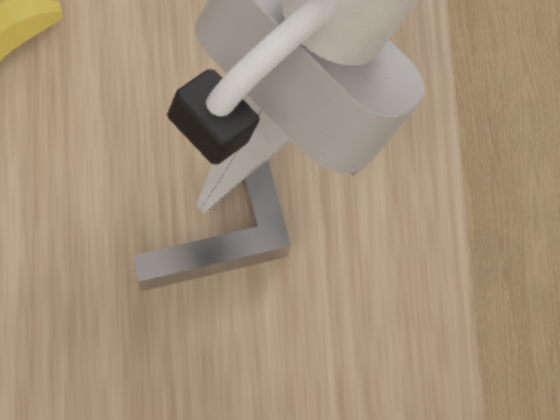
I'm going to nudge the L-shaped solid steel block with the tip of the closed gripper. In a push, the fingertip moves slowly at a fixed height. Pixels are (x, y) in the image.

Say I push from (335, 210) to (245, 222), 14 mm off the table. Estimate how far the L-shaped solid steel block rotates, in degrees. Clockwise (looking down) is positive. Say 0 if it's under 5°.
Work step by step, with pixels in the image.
In the image, it goes mostly left.
The center of mass is at (230, 224).
The push's line passes through the center of mass.
Pushing left, through the center of mass, slides it with almost no turn.
Answer: 0
